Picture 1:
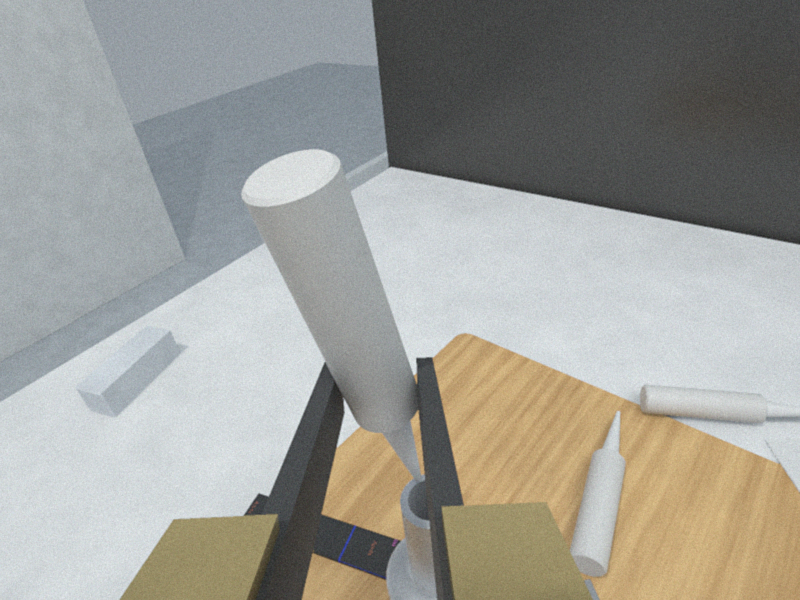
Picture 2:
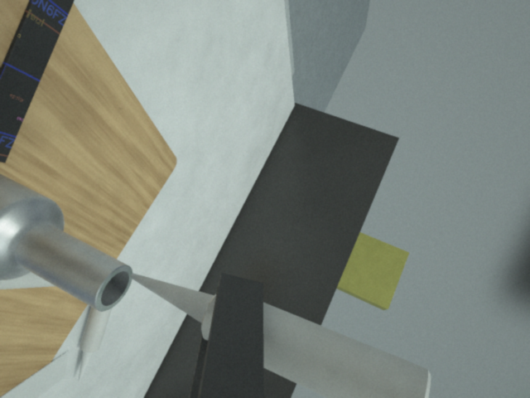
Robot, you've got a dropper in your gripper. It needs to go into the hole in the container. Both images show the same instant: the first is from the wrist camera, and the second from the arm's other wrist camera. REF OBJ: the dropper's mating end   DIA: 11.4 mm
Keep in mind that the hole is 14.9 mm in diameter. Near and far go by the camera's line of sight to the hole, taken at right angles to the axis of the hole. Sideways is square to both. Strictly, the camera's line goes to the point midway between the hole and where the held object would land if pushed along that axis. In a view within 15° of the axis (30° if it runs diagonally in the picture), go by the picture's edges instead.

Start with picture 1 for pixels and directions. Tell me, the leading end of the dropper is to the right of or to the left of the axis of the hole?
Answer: Left
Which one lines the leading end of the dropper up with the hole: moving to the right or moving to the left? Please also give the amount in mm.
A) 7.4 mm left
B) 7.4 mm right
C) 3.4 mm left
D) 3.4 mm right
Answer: D
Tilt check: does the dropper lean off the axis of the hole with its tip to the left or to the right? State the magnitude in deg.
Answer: Right, 9.0°
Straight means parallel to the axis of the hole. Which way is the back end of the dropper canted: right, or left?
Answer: It's canted left.
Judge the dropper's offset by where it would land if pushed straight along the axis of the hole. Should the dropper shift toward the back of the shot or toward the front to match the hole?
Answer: Toward the front
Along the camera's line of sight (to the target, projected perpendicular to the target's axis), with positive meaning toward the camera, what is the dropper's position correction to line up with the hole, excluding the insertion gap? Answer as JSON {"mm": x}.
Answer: {"mm": 6.8}
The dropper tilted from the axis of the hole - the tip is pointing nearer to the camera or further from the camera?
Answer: Further
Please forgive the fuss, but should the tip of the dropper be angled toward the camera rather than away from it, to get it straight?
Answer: Yes
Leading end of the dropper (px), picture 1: [418, 478]
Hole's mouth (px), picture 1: [430, 499]
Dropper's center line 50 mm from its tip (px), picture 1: [378, 385]
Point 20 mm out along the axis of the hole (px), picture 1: [427, 461]
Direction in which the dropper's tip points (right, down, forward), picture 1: [0.24, 0.72, 0.65]
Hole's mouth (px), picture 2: [115, 288]
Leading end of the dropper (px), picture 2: [132, 275]
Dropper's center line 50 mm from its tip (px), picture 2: [236, 321]
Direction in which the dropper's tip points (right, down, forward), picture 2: [-0.89, -0.26, 0.37]
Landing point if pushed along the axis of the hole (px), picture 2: [128, 273]
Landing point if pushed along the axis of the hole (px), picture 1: [418, 482]
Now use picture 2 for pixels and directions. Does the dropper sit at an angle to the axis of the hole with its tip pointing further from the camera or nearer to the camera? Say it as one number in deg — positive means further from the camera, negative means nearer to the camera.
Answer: +9.8
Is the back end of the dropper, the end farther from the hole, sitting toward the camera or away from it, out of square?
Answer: Toward the camera
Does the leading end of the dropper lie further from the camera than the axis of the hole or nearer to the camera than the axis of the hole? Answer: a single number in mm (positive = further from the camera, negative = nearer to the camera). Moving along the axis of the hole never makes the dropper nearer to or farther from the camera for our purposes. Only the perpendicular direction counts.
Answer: +2.3
